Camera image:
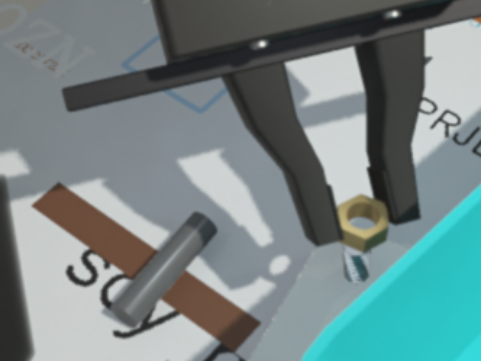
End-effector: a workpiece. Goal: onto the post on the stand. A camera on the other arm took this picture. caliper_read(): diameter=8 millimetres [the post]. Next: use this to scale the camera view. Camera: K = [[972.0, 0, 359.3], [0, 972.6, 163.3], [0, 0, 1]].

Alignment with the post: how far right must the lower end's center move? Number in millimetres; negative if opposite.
-1.2
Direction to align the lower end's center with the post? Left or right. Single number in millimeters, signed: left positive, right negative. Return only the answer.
1.2
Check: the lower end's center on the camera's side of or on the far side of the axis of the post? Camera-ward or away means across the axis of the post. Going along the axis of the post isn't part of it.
camera's side
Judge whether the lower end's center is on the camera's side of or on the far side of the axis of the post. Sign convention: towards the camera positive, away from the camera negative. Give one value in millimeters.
2.1
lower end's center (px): (361, 230)
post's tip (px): (356, 244)
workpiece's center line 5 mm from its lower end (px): (362, 219)
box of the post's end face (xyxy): [342, 232, 370, 255]
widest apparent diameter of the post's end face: 28 px
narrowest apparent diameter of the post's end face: 23 px
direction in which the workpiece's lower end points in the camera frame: [-0.08, 0.64, 0.77]
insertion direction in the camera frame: [0.00, 0.62, 0.78]
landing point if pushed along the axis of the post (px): (361, 250)
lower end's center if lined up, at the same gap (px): (356, 224)
